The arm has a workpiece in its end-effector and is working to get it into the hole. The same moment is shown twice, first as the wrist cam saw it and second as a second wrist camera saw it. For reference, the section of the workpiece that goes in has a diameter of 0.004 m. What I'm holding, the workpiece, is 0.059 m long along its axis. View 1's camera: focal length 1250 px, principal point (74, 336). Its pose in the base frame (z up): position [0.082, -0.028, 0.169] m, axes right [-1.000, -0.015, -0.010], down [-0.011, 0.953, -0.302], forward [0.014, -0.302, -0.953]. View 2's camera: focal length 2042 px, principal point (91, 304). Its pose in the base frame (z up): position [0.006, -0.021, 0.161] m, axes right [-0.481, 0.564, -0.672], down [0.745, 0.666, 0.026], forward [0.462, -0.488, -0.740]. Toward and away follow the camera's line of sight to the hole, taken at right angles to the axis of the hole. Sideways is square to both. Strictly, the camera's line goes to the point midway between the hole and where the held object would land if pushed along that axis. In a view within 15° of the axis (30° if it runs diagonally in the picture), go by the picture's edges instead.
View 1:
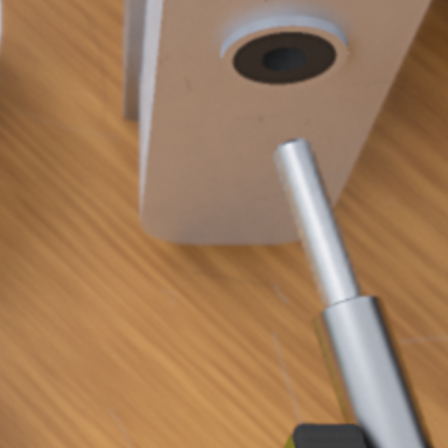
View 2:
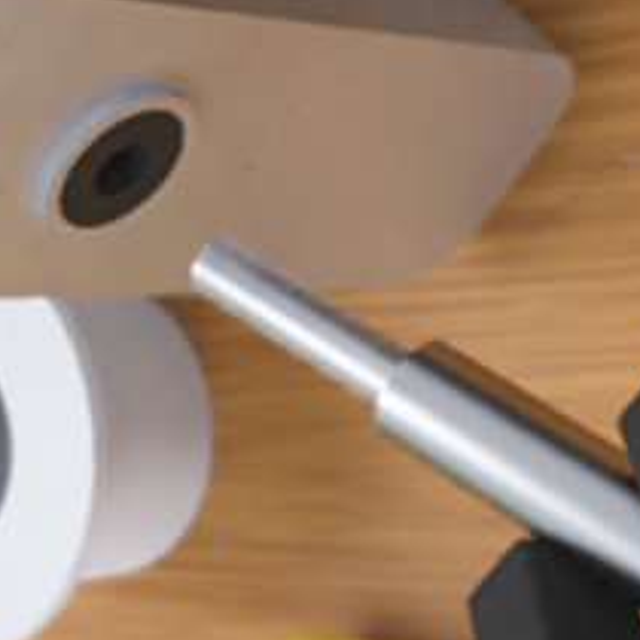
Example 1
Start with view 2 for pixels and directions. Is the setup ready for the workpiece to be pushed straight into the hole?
Not yet. Tilt the workpiece's tail end 12.9° to the left and 7.7° away from the viewer, pivoting on its tip. Then push it straight in.

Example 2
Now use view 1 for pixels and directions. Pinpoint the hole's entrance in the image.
(284, 59)

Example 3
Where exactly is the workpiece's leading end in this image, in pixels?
(290, 145)

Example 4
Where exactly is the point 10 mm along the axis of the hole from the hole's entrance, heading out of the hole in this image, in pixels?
(287, 147)

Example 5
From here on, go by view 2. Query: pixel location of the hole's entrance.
(122, 169)

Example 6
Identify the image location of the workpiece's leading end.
(207, 261)

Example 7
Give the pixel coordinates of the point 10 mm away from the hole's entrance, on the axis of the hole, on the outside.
(208, 265)

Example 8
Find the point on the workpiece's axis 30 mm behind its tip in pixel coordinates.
(574, 491)

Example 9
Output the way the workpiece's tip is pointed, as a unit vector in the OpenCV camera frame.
[-0.66, -0.45, 0.60]

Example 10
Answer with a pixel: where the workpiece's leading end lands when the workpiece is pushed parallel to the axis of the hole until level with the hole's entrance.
(122, 166)

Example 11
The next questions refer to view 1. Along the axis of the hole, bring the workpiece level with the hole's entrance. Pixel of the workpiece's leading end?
(287, 57)
